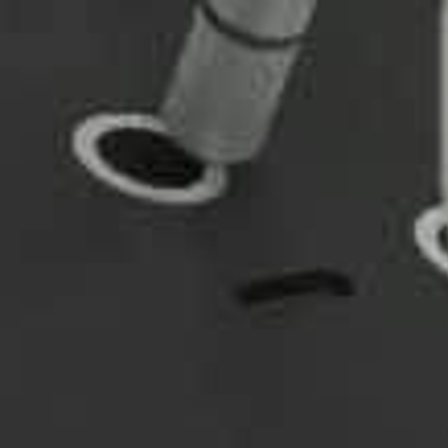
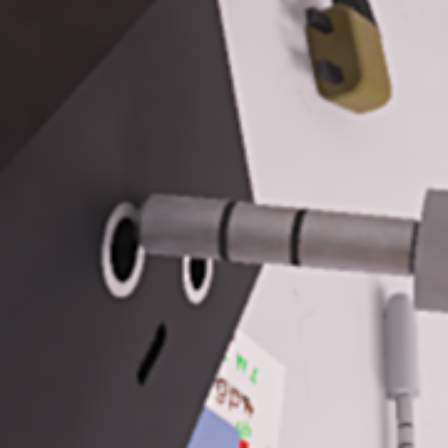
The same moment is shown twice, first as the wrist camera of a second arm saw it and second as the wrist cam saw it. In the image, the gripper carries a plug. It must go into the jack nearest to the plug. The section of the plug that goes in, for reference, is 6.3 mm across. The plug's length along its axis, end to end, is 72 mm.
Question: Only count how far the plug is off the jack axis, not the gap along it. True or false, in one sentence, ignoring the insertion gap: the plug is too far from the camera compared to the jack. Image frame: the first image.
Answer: True, it is too far from the camera.
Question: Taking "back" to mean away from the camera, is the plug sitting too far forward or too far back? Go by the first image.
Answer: too far back
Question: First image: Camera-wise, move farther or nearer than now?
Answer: Nearer
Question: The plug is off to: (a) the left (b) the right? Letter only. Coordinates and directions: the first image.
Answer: b
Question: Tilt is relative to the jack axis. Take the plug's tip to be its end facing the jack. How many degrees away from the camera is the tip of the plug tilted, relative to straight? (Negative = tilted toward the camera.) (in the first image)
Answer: 4.2°
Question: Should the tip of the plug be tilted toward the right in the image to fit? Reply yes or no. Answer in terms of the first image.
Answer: yes
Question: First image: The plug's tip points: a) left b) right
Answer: a
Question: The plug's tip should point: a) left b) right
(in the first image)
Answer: b
